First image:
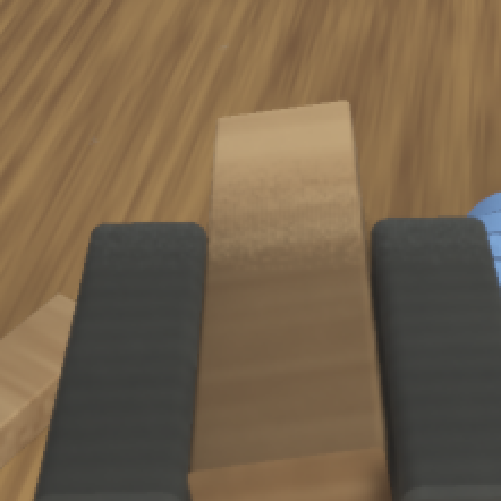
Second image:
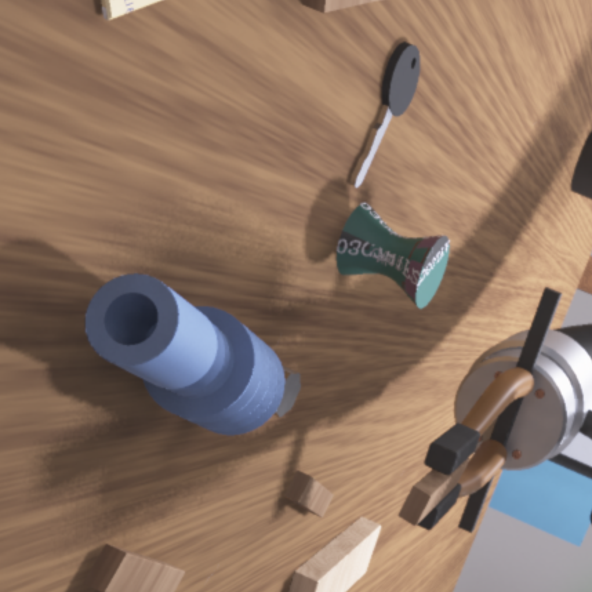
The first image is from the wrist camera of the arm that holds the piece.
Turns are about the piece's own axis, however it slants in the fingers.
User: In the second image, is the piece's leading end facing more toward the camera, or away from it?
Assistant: Toward

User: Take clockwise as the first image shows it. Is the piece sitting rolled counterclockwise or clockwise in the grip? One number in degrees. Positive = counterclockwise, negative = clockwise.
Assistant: +7.9
